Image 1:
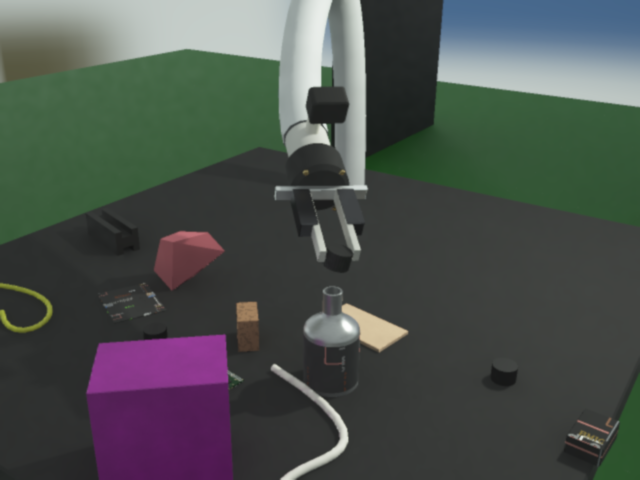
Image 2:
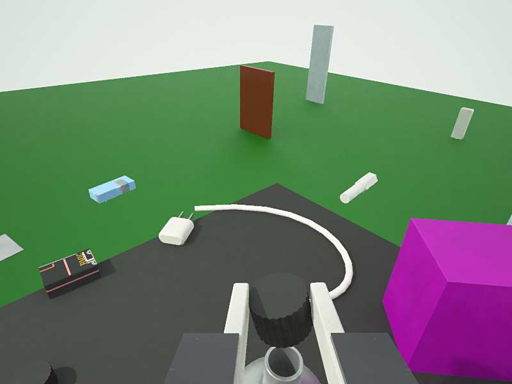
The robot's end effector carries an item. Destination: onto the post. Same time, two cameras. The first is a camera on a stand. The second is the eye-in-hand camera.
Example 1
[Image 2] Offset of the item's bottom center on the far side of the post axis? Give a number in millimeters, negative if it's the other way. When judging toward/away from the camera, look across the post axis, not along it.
1
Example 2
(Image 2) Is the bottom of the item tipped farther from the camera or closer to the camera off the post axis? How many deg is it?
Closer, 1 degree
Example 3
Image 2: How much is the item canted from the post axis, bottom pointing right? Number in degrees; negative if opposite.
14
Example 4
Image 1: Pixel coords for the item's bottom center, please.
(335, 265)
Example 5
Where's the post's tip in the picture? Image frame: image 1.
(332, 290)
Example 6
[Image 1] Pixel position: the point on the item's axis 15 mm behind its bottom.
(340, 250)
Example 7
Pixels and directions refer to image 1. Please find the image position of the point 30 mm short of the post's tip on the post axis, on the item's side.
(333, 259)
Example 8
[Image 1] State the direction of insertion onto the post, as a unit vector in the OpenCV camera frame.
[-0.01, 0.91, 0.41]
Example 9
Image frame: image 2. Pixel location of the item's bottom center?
(284, 322)
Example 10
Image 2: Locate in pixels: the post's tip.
(284, 360)
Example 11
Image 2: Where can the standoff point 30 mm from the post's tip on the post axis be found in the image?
(289, 316)
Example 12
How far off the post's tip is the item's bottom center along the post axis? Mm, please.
25 mm
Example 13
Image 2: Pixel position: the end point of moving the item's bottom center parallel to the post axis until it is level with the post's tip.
(280, 358)
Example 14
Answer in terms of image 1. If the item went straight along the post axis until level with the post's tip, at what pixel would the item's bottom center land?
(334, 291)
